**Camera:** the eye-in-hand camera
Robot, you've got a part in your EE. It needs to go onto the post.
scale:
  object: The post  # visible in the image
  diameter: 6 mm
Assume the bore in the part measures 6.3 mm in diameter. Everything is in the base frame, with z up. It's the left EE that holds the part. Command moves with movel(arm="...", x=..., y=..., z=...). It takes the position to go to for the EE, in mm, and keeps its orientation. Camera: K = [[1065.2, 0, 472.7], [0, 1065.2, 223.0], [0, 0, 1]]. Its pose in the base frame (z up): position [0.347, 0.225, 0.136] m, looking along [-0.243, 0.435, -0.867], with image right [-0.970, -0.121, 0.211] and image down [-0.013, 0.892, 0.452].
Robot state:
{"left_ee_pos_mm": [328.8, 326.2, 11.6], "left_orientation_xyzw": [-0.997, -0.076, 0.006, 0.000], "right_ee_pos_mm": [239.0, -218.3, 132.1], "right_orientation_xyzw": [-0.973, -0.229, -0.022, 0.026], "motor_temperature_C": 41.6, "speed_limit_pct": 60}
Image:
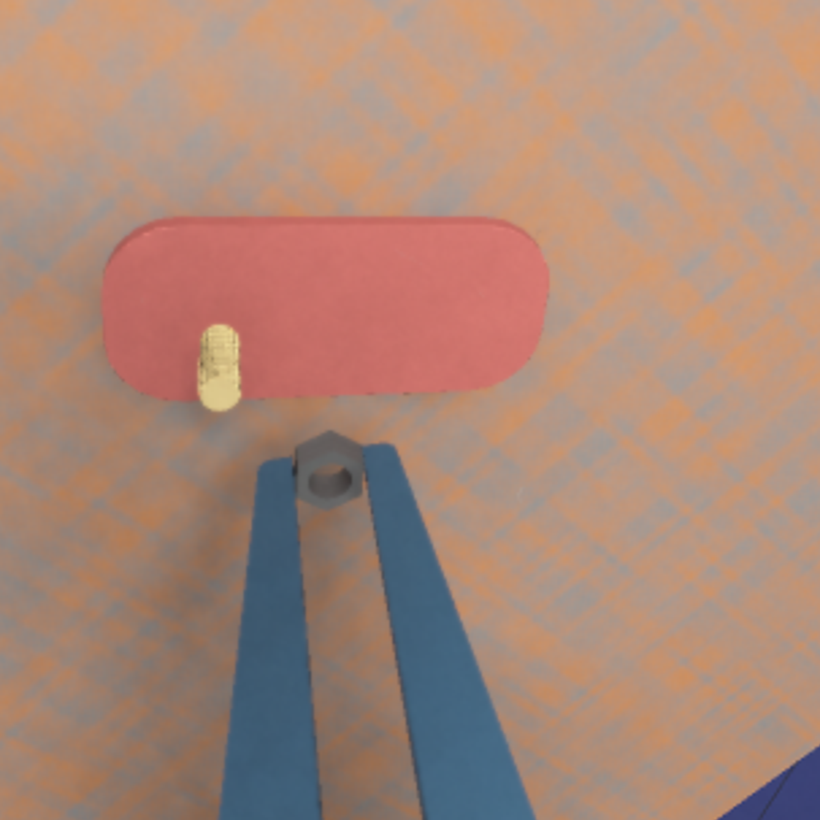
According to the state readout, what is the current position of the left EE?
[328.8, 326.2, 11.6]
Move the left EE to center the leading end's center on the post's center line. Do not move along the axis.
movel(arm="left", x=344.4, y=317.7, z=11.6)
